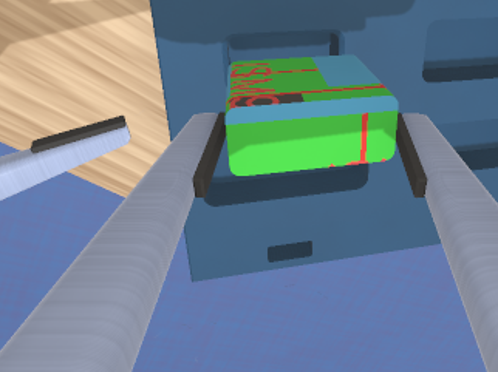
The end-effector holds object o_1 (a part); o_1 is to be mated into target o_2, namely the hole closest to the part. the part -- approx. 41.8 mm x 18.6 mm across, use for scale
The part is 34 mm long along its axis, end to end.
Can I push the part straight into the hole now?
Yes. It's lined up and straight, so slide it straight in.
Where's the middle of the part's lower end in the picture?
(295, 85)
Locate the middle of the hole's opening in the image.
(285, 61)
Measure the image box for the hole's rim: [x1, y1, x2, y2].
[226, 33, 340, 88]
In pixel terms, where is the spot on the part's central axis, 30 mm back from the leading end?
(311, 128)
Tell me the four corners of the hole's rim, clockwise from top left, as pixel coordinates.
(226, 39), (340, 33), (339, 80), (230, 88)
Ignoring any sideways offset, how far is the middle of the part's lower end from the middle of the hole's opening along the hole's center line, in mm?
25.1 mm
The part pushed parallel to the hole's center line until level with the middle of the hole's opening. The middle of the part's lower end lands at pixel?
(285, 61)
